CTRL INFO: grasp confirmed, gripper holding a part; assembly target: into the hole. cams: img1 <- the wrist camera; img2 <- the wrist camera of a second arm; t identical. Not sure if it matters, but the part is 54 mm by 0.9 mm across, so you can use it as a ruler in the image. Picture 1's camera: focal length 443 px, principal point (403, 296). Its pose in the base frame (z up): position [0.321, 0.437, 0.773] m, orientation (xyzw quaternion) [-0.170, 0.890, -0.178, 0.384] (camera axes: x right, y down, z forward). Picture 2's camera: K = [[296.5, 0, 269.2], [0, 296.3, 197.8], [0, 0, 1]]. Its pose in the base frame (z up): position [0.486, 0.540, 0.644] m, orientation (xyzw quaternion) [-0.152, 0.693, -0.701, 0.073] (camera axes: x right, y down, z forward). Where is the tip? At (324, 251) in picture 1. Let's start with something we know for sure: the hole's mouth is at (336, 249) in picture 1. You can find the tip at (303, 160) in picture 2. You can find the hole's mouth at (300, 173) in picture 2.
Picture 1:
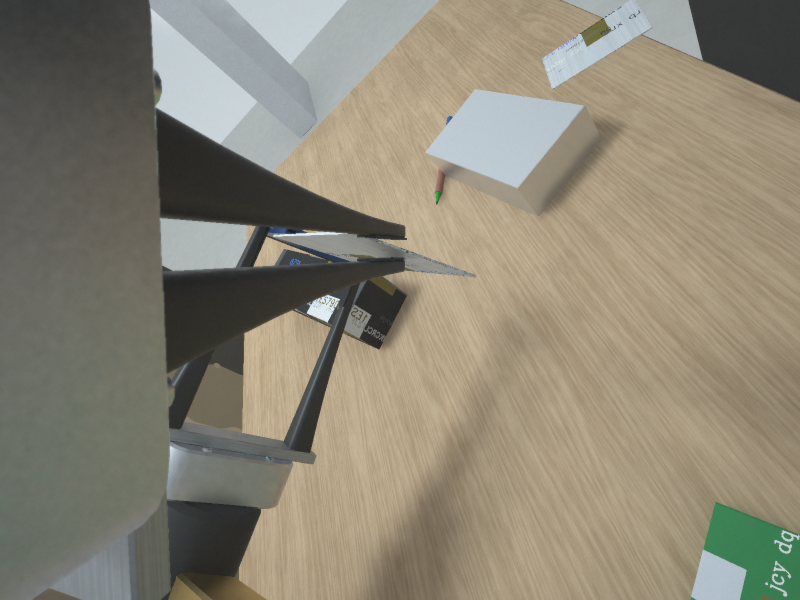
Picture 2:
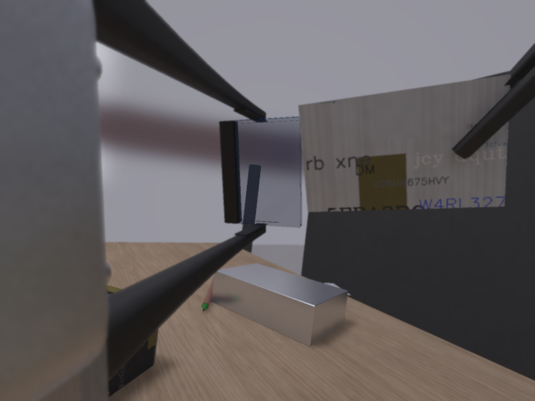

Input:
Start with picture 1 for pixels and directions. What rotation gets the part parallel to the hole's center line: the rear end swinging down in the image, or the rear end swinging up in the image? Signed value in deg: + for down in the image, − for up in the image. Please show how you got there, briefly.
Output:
Tip at (324, 251)
50 mm back along its center line: (371, 254)
If it were straight, that would be at (378, 257)
The difference has a component of 2.9 px up in the image
At about 2.4 px/mm, that's 2.9 / 2.4 = 1.2 mm
Its rear end leans asin(1.2 / 50) = 1° that way, so its tip points down in the image
So: 1

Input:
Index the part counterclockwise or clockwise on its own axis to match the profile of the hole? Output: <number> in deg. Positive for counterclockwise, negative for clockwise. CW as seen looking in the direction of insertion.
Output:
-3

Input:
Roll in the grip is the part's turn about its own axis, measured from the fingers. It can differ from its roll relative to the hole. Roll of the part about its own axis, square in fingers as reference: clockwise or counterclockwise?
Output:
Clockwise

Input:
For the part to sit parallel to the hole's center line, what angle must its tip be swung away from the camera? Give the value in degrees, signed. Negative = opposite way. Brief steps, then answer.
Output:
Tip at (324, 251)
50 mm back along its center line: (371, 254)
If it were straight, that would be at (378, 257)
The difference has a component of 6.8 px towards the camera
At about 2.01 px/mm, that's 6.8 / 2.01 = 3.4 mm
Its rear end leans asin(3.4 / 50) = 4° that way, so its tip points away from the camera
So: -4

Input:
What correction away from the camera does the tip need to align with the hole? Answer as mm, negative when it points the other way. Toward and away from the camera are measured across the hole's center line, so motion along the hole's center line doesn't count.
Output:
7.8
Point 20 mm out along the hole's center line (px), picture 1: (355, 250)
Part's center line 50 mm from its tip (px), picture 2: (411, 151)
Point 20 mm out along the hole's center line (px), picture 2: (339, 173)
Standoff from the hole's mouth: 2.2 mm
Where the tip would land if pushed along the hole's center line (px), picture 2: (299, 160)
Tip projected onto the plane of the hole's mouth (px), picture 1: (322, 251)

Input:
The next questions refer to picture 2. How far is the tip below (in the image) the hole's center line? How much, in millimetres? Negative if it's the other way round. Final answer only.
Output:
-6.7

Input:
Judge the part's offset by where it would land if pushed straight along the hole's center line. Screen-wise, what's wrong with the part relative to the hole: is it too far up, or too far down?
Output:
It's too far up on the screen.
